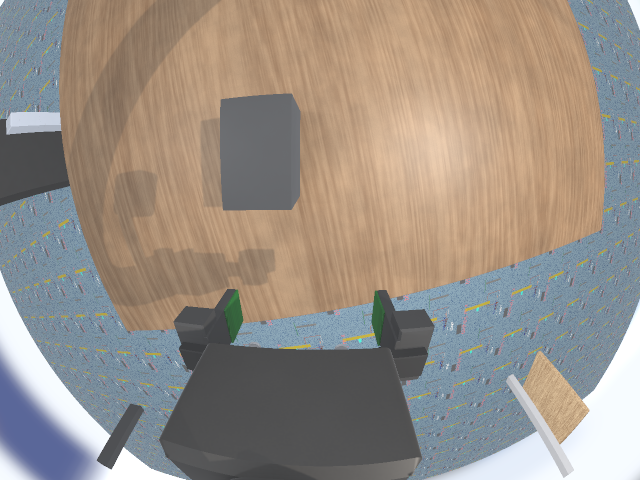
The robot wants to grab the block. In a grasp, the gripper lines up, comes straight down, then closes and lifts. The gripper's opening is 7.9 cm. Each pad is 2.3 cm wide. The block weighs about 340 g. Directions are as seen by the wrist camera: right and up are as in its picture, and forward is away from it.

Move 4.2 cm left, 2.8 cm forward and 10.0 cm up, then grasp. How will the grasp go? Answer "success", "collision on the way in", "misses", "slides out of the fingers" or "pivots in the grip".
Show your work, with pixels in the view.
Open fingertips: (201, 160) and (304, 153)
Their height above the table: 8.3 cm
Way in: clear.
Between the pads: nothing. They close 0.9 cm short of it.
Answer: misses

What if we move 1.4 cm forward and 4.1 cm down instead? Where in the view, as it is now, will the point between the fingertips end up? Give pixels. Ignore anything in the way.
(307, 358)

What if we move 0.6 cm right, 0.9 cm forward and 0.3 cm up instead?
(316, 299)
